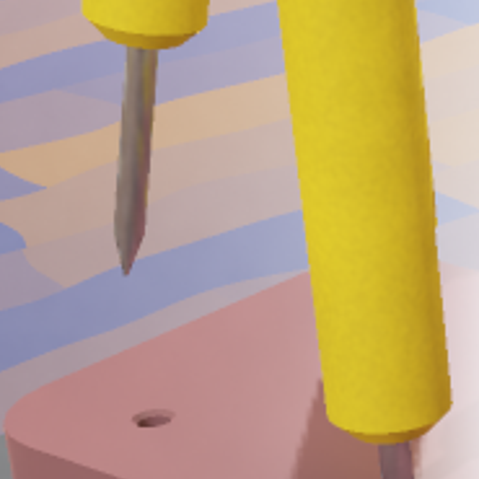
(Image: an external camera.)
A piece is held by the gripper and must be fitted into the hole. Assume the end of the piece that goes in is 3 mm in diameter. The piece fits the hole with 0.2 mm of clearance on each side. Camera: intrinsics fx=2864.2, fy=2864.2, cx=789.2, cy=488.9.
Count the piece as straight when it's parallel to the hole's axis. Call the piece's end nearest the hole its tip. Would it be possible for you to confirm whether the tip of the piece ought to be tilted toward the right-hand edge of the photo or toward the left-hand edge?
It ought to be tilted toward the right-hand edge.
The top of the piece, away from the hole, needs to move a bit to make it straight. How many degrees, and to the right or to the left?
12° to the left
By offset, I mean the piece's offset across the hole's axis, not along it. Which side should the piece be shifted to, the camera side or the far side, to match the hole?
The far side, 2.4 mm.
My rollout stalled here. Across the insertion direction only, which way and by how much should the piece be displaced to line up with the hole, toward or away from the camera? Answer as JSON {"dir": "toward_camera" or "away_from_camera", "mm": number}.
{"dir": "away_from_camera", "mm": 2.4}
